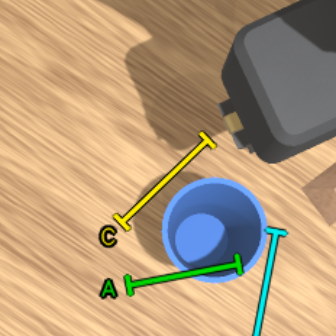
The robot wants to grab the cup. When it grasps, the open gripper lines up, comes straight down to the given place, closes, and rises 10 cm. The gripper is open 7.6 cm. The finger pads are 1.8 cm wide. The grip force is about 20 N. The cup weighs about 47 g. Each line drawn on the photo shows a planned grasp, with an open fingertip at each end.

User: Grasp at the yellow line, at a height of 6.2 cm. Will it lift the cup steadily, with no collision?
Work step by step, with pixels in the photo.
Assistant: Open fingertips: (121, 222) and (207, 140)
Way in: clear.
Between the pads: nothing. They close 0.3 cm to the side of it.
Answer: No.
